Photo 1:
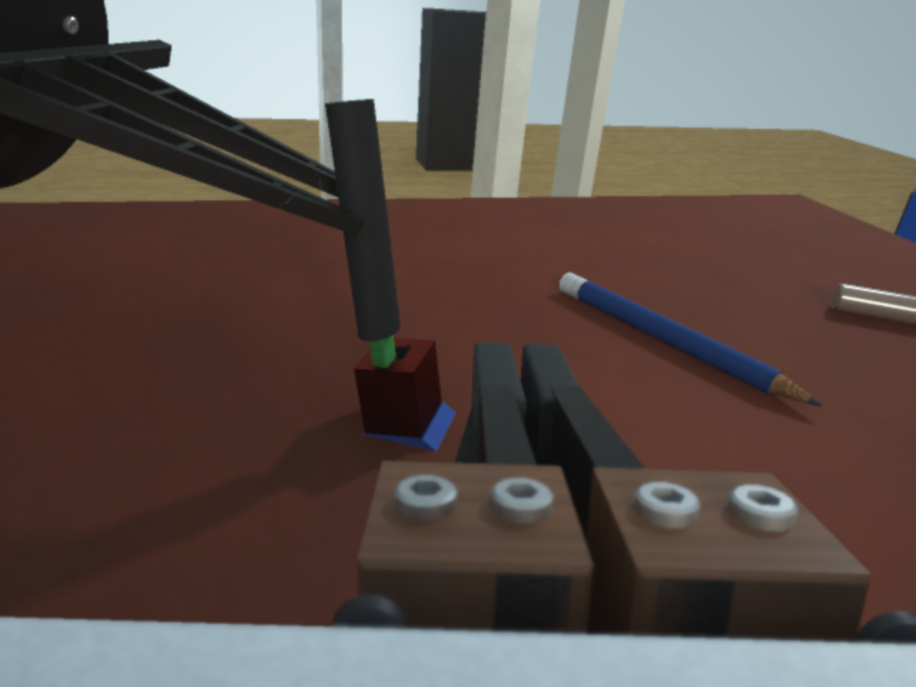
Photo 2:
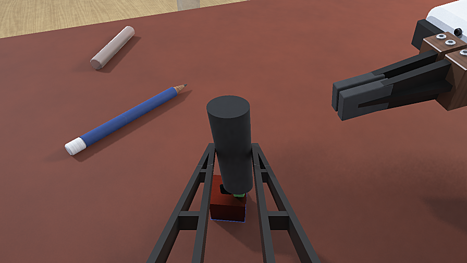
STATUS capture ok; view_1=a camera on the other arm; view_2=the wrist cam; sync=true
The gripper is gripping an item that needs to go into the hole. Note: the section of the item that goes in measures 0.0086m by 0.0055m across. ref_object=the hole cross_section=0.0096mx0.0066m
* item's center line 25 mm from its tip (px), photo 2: (236, 172)
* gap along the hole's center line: 0.4 mm

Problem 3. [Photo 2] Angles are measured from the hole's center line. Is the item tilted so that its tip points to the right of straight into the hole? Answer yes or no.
yes

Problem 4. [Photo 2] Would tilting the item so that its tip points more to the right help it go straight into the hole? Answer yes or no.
no
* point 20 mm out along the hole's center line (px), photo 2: (226, 173)

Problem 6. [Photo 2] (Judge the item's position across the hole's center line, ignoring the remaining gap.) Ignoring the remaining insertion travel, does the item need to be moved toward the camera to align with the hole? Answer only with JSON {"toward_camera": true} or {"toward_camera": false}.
{"toward_camera": false}

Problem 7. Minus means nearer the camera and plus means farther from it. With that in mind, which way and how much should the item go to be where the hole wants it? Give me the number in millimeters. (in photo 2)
+2.6 mm
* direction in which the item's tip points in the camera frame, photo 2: [0.07, 0.61, 0.79]
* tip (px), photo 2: (239, 192)
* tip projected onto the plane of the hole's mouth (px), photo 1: (383, 363)
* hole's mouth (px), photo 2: (226, 189)

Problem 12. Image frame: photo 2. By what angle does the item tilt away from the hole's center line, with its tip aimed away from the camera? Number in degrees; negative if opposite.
0
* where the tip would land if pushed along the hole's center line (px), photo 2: (239, 193)
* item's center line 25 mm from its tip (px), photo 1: (373, 286)
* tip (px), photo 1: (383, 362)
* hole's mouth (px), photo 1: (397, 352)

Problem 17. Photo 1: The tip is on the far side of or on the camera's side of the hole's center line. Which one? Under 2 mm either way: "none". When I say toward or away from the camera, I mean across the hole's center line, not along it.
camera's side

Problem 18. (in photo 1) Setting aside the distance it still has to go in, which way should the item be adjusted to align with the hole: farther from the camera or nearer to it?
Farther

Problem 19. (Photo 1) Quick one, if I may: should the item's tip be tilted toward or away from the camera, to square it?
Away

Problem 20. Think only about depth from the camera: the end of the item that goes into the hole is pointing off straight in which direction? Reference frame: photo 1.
Toward the camera
